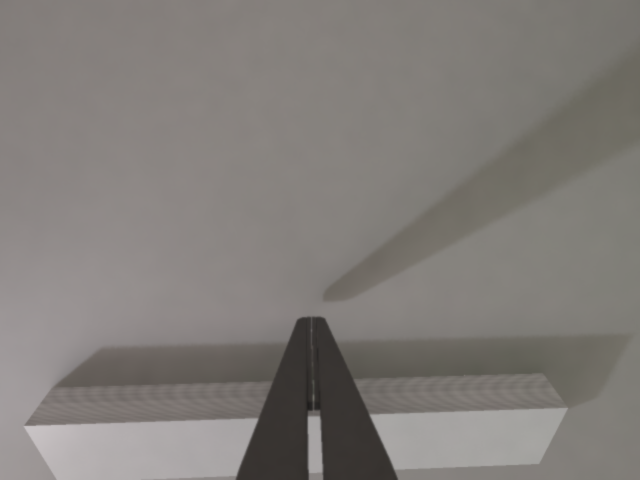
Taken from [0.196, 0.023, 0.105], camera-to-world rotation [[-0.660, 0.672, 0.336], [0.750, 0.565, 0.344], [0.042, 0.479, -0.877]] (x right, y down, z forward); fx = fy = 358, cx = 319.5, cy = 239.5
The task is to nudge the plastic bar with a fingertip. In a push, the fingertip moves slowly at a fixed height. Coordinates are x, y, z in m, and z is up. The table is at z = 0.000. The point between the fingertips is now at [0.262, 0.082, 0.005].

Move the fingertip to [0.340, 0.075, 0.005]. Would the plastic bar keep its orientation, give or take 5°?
No.
